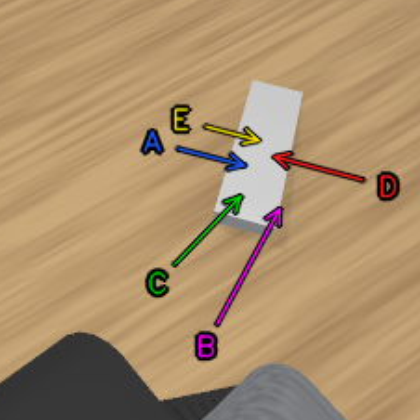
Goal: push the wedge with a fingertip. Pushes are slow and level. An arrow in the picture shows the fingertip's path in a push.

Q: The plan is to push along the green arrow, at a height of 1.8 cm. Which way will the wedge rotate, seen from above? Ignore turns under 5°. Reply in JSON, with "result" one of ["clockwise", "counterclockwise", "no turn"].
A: {"result": "no turn"}
